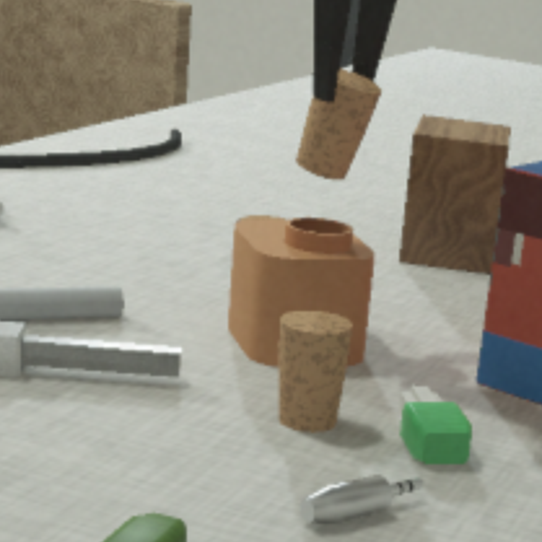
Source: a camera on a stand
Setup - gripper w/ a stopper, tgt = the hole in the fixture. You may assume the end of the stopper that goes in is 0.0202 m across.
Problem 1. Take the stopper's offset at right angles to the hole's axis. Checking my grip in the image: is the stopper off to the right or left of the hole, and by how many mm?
Left, 1 mm

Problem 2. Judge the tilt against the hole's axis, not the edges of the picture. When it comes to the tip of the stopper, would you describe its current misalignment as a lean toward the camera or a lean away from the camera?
Away

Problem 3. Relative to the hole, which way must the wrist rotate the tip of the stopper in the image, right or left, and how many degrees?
Right, 13 degrees

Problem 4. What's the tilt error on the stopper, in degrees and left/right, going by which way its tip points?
13° left

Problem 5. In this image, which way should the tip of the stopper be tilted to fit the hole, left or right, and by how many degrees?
Right, 13 degrees
